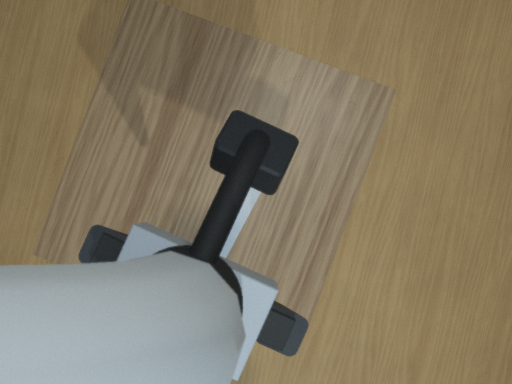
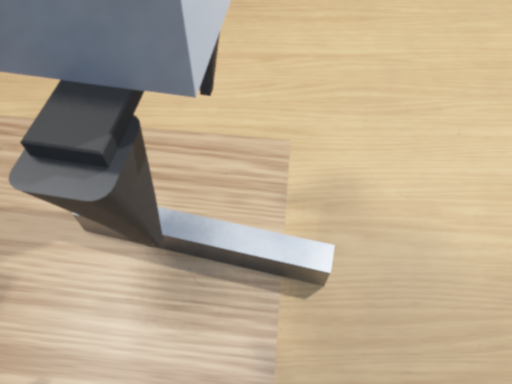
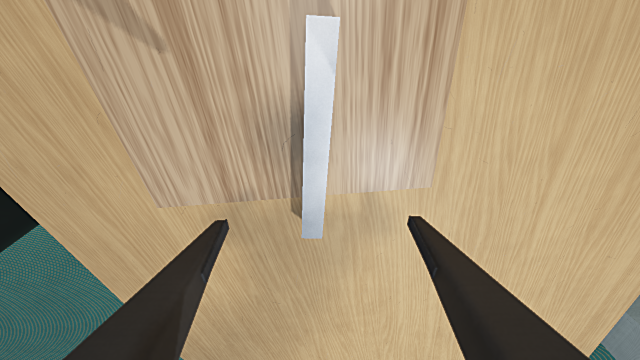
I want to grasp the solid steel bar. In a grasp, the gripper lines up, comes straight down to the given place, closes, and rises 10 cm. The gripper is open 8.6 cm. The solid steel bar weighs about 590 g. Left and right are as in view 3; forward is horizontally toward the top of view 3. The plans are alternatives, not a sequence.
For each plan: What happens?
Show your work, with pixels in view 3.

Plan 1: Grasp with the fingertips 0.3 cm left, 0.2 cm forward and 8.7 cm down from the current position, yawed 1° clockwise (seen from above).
Open fingertips: (257, 144) and (368, 144)
Their height above the table: 1.0 cm
Way in: clear.
The fingers overlap it by 1.4 cm from their tips.
Width at the pads: 1.8 cm
Once gripped, the pads press on it head-on.
Weight: about 590 g
Center of mass: (316, 147), 0.2 cm horizontally from the middle of where it's gripped
The pads can hold that.
Answer: It's held firmly, and lifts cleanly.

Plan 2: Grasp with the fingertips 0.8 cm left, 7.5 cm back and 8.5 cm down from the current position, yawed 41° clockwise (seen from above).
Open fingertips: (270, 197) and (342, 242)
Their height above the table: 1.2 cm
Way in: clear.
The fingers overlap it by 1.2 cm from their tips.
Width at the pads: 2.5 cm
Once gripped, the pads press on it about 20° from head-on.
Weight: about 590 g
Center of mass: (316, 147), 7.8 cm horizontally from the middle of where it's gripped
That's more twist than the pads can resist.
Answer: It swings in the fingers, since they grip too far from its center of mass.

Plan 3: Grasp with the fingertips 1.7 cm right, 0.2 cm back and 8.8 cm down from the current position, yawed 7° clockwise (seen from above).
Open fingertips: (282, 143) and (391, 153)
Their height above the table: 1.0 cm
Way in: clear.
The fingers overlap it by 1.5 cm from their tips.
Width at the pads: 1.8 cm
Once gripped, the pads press on it head-on.
Weight: about 590 g
Center of mass: (316, 147), 0.0 cm horizontally from the middle of where it's gripped
The pads can hold that.
Answer: It's held firmly, and lifts cleanly.

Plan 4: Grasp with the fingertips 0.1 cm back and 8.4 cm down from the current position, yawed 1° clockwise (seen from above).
Open fingertips: (260, 148) and (372, 148)
Their height above the table: 1.3 cm
Way in: clear.
The fingers overlap it by 1.1 cm from their tips.
Width at the pads: 1.8 cm
Once gripped, the pads press on it head-on.
Weight: about 590 g
Center of mass: (316, 147), 0.1 cm horizontally from the middle of where it's gripped
The pads can hold that.
Answer: It's held firmly, and lifts cleanly.

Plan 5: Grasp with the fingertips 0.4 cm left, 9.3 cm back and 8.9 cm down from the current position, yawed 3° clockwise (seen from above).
Open fingertips: (268, 232) and (356, 233)
Their height above the table: 0.9 cm
Way in: clear.
Between the pads: nothing. They close 0.5 cm to the side of it.
Answer: The fingers miss it, and close on air.

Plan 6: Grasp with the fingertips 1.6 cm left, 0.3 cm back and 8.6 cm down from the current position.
Open fingertips: (240, 151) and (351, 149)
Their height above the table: 1.2 cm
Way in: clear.
The fingers overlap it by 1.3 cm from their tips.
Width at the pads: 1.8 cm
Once gripped, the pads press on it head-on.
Weight: about 590 g
Center of mass: (316, 147), 0.2 cm horizontally from the middle of where it's gripped
The pads can hold that.
Answer: It's held firmly, and lifts cleanly.

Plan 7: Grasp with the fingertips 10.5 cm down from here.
Open fingertips: (265, 138) and (367, 136)
Their height above the table: -0.8 cm
Way in: a finger hits the table at (370, 136).
Answer: A finger hits the table on the way in.

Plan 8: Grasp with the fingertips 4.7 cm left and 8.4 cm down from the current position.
Open fingertips: (199, 149) and (311, 147)
Their height above the table: 1.3 cm
Way in: a finger hits the solid steel bar at (312, 150).
Answer: A finger hits the solid steel bar on the way in.
